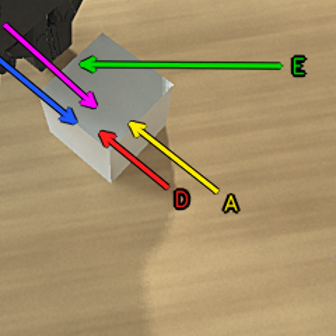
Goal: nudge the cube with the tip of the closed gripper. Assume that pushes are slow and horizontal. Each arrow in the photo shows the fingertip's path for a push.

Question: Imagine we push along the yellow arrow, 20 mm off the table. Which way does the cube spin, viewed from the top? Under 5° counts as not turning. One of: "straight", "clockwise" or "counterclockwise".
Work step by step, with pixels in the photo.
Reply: The push goes from [216, 190] to [131, 124].
In the photo, it goes mostly left.
The center of mass is at [106, 109].
The push's line passes through the center of mass.
Pushing left, through the center of mass, slides it with almost no turn.
Answer: straight
